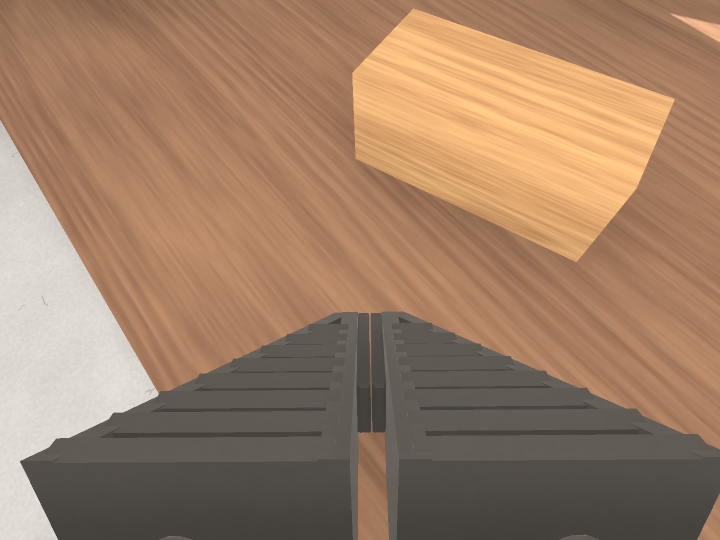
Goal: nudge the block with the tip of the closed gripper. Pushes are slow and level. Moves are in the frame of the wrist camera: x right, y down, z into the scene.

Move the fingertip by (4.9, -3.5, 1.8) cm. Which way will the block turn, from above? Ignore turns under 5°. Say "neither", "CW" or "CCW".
CCW
